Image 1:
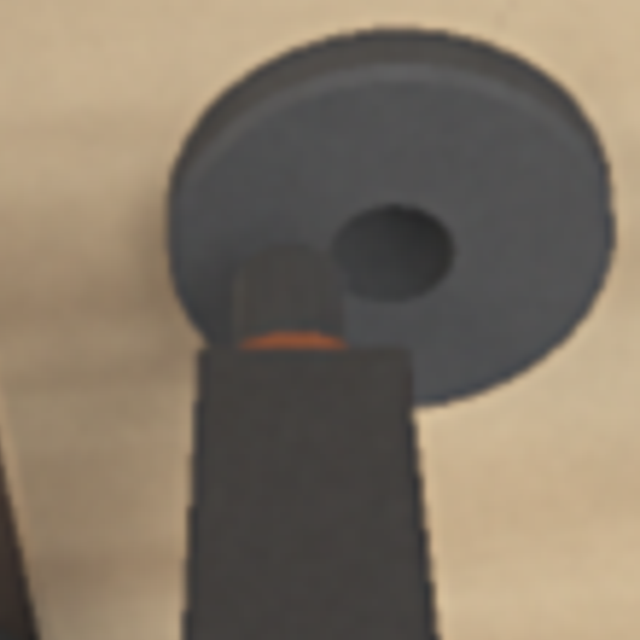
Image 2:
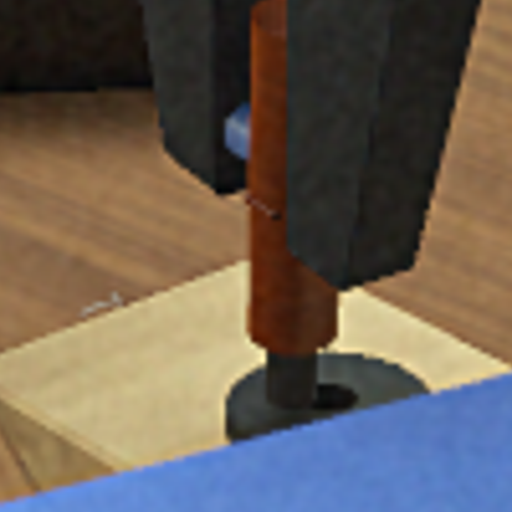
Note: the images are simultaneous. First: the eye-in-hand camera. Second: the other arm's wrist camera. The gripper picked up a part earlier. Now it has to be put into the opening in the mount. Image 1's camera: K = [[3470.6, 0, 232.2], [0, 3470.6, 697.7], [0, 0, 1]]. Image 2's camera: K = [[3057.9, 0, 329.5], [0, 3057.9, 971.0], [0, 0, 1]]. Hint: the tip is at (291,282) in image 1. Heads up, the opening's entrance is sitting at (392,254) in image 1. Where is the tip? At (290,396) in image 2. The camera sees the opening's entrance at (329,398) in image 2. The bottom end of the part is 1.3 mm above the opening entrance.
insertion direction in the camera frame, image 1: [-0.02, -0.73, 0.68]
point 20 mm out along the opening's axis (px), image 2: (327,143)
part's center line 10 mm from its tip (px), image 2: (293,277)
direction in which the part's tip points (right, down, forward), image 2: [-0.03, 0.72, 0.69]
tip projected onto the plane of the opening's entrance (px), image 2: (291,412)
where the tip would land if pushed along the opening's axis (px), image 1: (290,258)
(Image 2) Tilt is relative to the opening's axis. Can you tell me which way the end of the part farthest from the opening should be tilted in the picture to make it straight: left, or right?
Left
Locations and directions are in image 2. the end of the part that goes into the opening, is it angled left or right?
left
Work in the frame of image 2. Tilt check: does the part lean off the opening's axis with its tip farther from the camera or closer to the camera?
farther
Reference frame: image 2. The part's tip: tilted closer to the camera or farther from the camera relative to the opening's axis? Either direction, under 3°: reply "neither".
farther
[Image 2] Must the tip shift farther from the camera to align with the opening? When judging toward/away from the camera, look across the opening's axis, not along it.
yes
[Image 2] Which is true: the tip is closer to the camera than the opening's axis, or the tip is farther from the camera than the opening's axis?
closer
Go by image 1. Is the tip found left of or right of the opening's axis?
left
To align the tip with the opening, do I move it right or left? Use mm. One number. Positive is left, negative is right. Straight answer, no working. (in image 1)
-3.5
